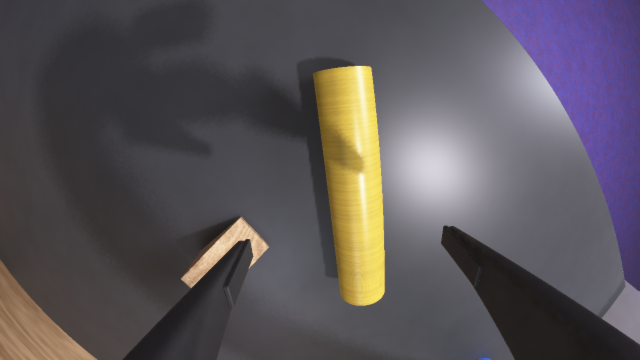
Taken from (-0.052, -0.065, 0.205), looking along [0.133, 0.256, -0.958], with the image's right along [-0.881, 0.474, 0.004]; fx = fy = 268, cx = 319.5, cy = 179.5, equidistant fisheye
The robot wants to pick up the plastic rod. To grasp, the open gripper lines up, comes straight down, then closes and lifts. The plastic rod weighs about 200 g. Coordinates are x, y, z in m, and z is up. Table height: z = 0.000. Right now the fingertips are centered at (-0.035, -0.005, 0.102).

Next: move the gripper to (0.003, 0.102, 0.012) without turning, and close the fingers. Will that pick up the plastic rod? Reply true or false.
false

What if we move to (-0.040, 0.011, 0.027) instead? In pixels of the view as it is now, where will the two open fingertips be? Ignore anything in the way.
(293, 209) and (412, 201)

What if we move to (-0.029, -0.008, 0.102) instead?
(239, 248) and (429, 236)

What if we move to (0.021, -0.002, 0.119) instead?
(164, 306) and (341, 313)

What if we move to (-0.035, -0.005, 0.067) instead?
(265, 215) and (417, 206)

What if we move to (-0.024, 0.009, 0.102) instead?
(251, 278) and (430, 266)

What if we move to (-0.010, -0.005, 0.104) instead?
(210, 267) and (395, 261)

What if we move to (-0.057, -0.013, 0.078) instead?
(289, 194) and (452, 184)

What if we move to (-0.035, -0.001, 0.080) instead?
(266, 232) and (427, 221)
